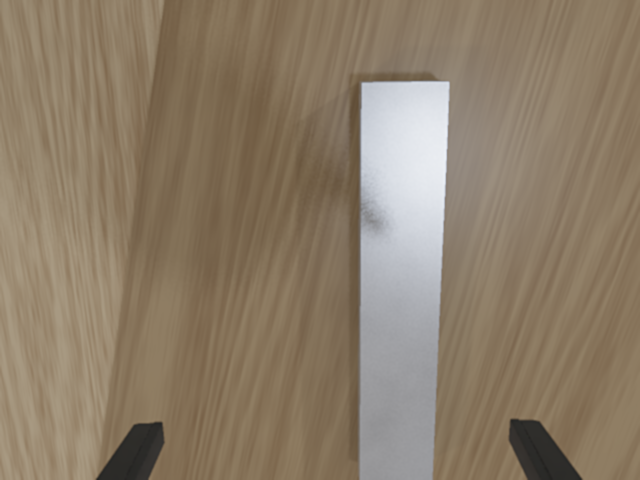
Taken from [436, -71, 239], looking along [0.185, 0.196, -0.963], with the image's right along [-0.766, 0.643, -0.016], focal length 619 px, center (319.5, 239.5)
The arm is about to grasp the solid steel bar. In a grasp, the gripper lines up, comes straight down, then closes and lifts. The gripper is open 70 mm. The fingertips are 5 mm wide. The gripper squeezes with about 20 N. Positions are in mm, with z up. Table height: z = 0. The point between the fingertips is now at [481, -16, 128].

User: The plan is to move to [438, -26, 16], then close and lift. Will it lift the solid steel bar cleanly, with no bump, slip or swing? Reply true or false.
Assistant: false

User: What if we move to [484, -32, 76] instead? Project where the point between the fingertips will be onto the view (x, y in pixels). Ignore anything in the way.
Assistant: [287, 291]

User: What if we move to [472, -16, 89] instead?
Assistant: [362, 325]

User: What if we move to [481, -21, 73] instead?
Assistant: [322, 310]

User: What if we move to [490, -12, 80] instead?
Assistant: [318, 359]

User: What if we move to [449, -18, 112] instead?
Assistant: [443, 299]

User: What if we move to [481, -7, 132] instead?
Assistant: [362, 469]
